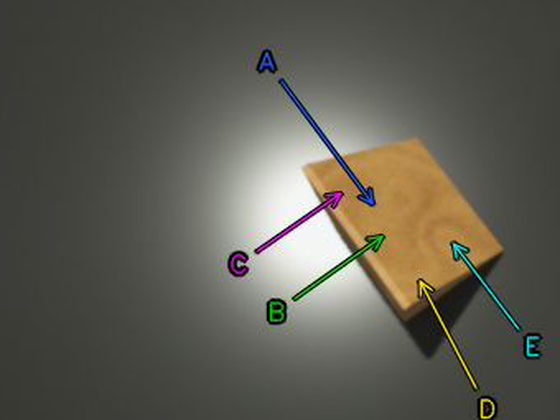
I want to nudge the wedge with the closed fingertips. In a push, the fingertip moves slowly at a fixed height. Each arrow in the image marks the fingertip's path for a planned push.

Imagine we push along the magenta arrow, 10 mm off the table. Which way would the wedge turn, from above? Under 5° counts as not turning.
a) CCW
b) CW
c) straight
b
